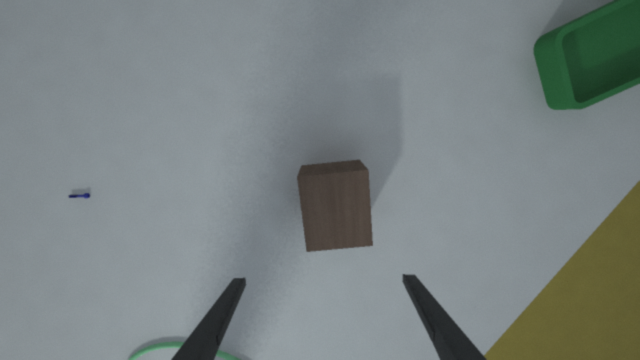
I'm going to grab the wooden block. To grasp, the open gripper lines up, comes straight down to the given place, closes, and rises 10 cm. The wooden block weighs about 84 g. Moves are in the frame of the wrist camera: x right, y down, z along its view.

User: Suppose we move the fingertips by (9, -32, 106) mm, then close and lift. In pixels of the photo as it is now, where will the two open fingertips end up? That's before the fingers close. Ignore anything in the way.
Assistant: (291, 196) and (374, 194)

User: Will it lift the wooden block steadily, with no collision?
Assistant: Yes

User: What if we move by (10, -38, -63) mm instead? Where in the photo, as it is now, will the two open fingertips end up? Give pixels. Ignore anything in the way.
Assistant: (211, 216) and (545, 208)

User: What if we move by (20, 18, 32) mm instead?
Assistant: (296, 291) and (419, 288)
